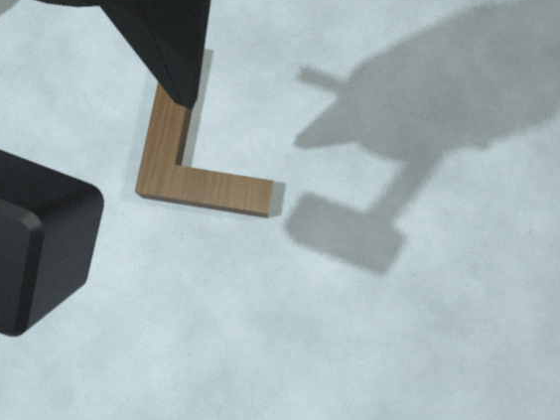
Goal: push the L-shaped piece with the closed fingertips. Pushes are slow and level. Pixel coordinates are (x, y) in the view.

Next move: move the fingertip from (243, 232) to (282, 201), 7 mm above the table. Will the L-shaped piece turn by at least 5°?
Yes
